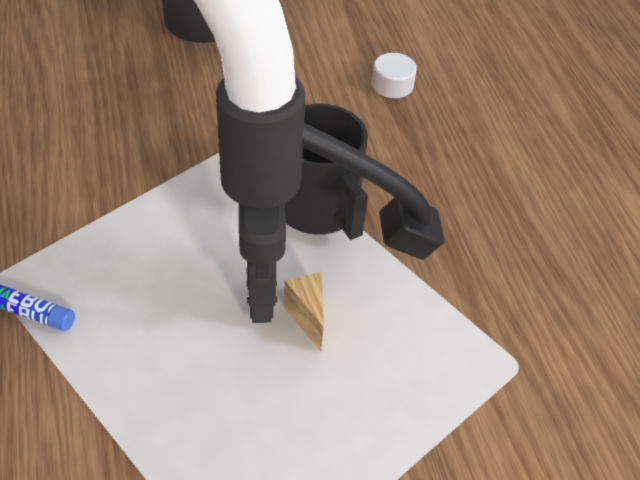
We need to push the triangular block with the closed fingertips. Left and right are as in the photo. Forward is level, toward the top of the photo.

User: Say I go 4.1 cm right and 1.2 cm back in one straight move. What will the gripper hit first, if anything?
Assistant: The triangular block
